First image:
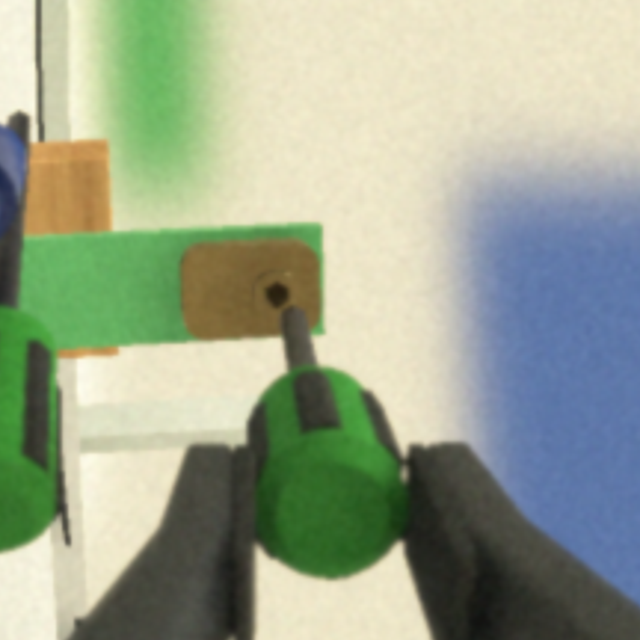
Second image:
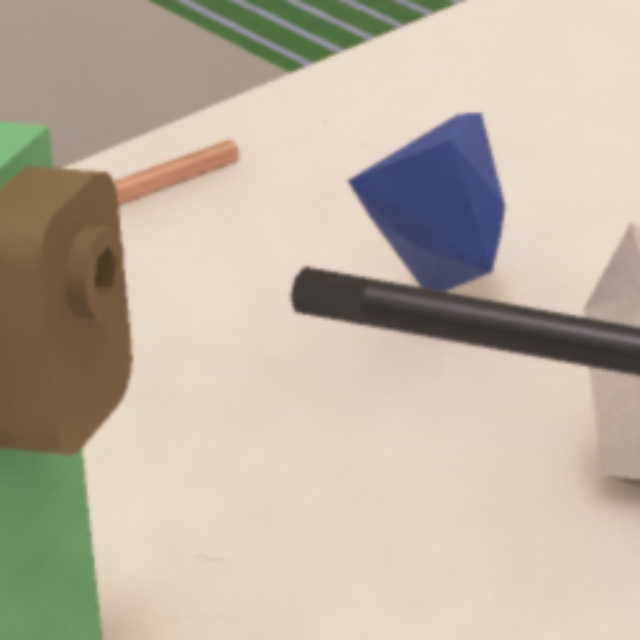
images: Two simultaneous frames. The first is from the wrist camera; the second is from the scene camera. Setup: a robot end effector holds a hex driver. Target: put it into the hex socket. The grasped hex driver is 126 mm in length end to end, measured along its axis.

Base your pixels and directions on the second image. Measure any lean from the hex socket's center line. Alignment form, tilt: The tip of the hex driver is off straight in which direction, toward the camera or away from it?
The tip is off straight by 2° toward the camera.
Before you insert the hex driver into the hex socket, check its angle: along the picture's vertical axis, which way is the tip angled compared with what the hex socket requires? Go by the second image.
Up
